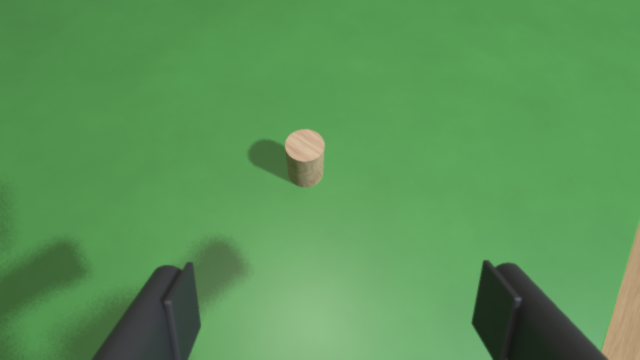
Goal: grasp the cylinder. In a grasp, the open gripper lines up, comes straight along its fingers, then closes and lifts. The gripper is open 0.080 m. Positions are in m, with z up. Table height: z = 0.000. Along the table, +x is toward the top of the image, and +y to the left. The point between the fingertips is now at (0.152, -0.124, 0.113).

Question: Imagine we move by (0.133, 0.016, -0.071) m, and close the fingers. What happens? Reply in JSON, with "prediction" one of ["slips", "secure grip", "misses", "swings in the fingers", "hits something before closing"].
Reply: {"prediction": "misses"}
